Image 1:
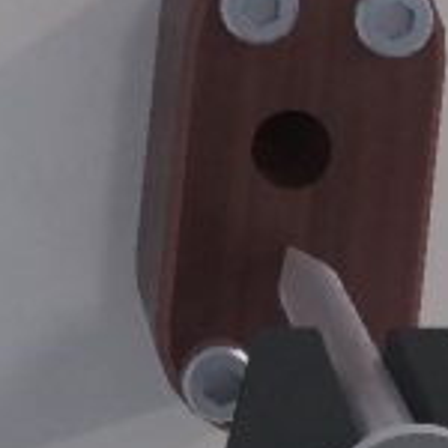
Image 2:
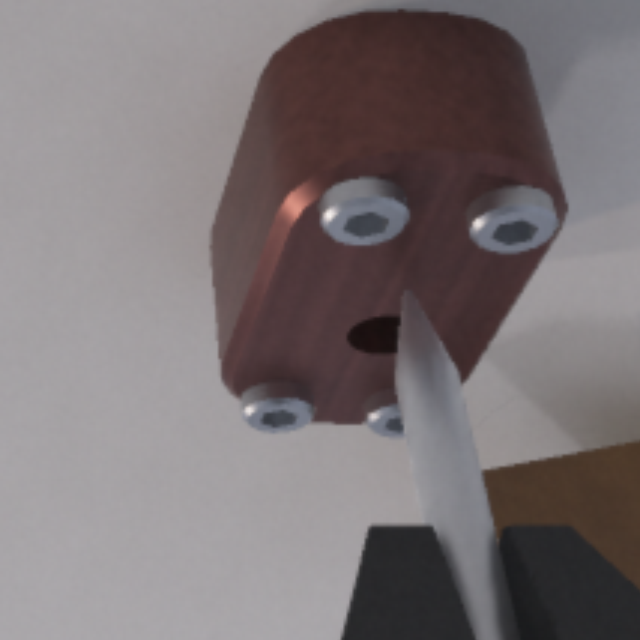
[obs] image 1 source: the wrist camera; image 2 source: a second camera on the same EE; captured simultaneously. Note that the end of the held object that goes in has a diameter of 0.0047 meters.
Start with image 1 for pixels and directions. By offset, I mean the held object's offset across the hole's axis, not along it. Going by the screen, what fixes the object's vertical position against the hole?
Bring it higher

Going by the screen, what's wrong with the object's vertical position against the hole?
It's low

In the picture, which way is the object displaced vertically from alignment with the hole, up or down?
Down

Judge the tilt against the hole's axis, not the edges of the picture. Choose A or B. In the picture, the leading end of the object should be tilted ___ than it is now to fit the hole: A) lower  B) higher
A

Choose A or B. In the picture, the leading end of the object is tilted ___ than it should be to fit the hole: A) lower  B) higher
B
